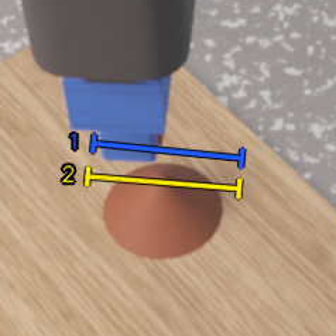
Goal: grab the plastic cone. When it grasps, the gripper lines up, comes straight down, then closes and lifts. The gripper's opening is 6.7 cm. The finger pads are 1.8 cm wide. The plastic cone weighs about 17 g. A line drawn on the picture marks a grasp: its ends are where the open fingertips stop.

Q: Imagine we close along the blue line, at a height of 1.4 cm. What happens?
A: The fingers miss it, and close on air.
